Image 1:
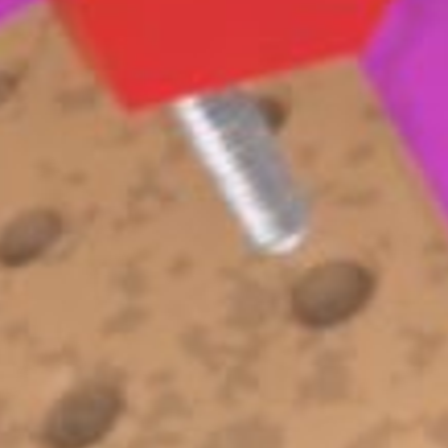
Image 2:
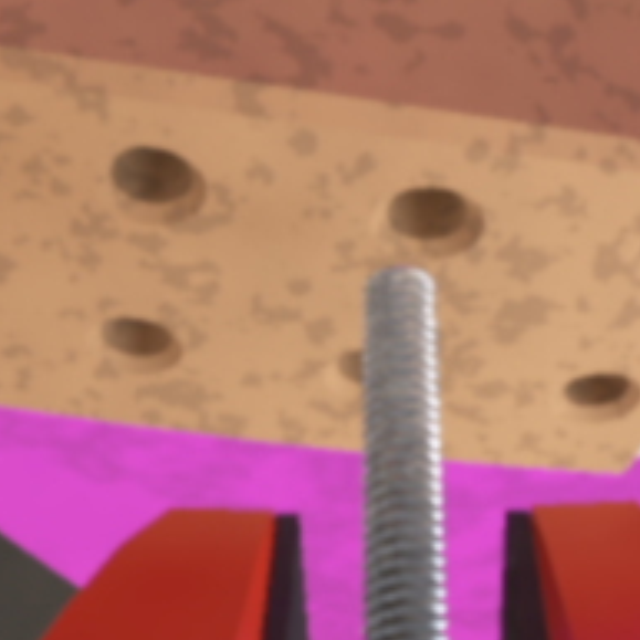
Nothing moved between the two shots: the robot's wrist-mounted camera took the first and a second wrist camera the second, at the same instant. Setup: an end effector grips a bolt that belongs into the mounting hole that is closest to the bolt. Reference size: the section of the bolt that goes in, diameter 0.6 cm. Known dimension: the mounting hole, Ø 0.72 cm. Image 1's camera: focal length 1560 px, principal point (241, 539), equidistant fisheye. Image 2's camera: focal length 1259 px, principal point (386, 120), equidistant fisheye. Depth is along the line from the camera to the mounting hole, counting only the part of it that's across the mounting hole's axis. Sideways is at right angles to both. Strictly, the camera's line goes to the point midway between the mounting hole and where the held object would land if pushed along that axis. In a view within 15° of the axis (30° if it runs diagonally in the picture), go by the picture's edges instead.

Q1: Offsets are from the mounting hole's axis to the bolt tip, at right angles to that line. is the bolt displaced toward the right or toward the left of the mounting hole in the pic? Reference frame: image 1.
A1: toward the left
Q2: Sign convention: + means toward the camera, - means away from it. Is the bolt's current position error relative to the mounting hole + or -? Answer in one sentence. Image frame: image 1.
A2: The error is -.
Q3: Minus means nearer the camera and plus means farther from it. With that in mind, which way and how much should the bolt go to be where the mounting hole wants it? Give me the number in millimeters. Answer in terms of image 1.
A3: -2.5 mm
